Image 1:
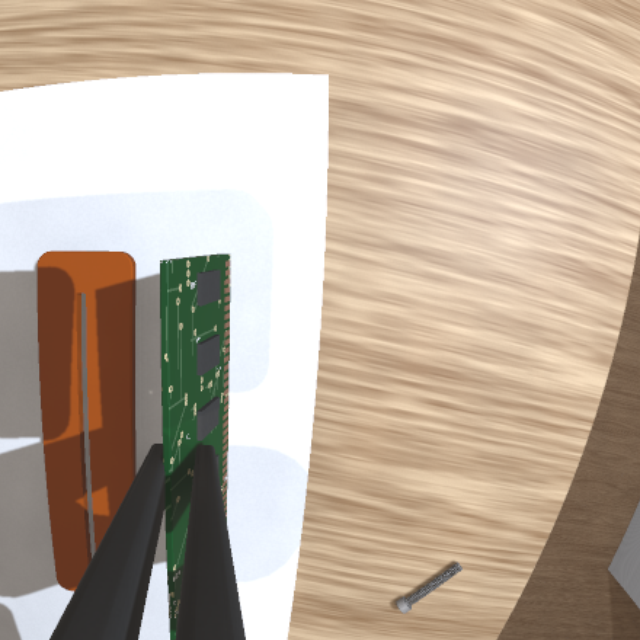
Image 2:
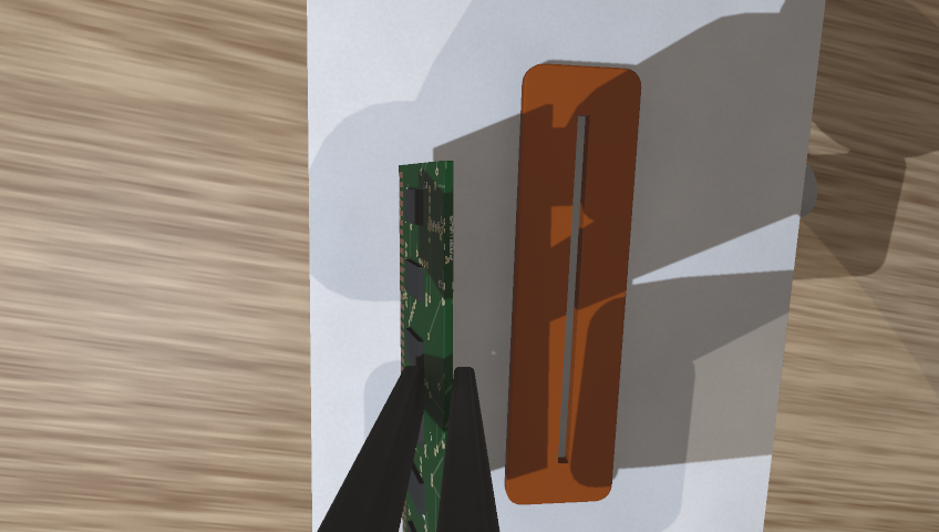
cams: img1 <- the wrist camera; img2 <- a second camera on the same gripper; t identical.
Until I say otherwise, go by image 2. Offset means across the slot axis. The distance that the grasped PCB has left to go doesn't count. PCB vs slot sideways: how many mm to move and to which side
41 mm, right
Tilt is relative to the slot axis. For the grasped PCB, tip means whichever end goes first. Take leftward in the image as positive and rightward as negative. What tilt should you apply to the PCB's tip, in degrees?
-11°
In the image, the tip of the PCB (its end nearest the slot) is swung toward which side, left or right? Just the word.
left
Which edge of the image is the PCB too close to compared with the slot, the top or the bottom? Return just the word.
bottom
